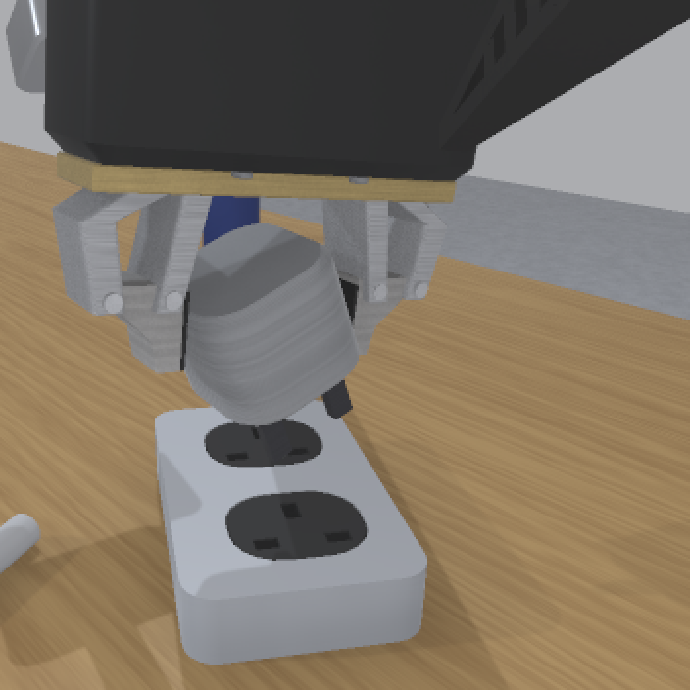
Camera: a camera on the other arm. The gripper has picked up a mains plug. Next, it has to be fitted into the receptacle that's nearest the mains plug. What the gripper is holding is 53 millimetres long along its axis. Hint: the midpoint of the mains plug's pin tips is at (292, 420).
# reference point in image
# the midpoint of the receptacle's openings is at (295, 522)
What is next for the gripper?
Tilt the mains plug's rear end 16° right and 14° away from the camera, pivoting on its tip. Roll it 21° clockwise, as seen from its rear end. Move the mains plug 2 mm right. Then slide it straight in.
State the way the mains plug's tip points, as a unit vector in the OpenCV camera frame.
[0.29, 0.76, 0.58]
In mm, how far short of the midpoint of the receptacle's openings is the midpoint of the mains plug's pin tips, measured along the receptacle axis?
35 mm
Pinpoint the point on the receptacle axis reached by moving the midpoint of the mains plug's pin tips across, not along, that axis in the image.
(298, 420)
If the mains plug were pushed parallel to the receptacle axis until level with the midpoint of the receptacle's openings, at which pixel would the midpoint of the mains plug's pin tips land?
(290, 523)
